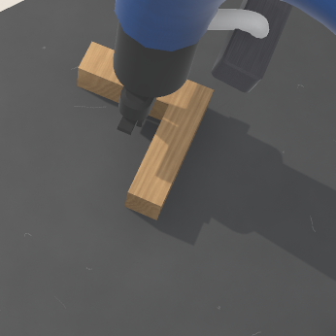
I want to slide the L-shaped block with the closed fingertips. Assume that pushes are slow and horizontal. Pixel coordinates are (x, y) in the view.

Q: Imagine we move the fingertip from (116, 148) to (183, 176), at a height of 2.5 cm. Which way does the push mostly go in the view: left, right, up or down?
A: right

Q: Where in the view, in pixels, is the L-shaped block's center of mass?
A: (151, 119)

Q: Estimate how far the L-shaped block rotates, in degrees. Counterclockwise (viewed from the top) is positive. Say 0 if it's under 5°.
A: 28
